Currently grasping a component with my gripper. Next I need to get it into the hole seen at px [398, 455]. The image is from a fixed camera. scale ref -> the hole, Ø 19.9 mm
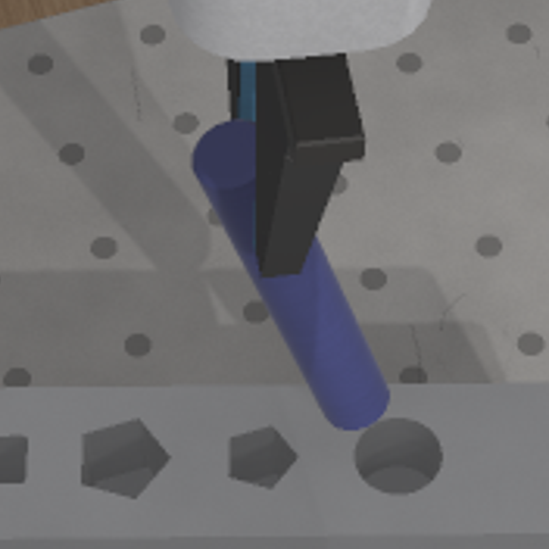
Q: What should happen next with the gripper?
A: Swing the component's back end 14° right, pivoting on its tip. Move the component 9.2 mm right and 6.8 mm towards the camera. Then guide it straight in.
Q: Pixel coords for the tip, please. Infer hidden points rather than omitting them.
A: [356, 402]
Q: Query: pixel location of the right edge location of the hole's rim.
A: [442, 455]
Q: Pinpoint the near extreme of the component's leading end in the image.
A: [356, 428]
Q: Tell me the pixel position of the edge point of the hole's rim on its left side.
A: [354, 456]
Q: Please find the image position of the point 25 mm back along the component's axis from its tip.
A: [326, 343]
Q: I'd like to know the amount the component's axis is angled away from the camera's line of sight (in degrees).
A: 34
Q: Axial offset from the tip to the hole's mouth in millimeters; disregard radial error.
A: 11.9 mm
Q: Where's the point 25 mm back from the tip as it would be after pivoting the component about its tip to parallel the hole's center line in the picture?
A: [355, 339]
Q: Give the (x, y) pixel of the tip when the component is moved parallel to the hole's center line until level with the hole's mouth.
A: [357, 430]
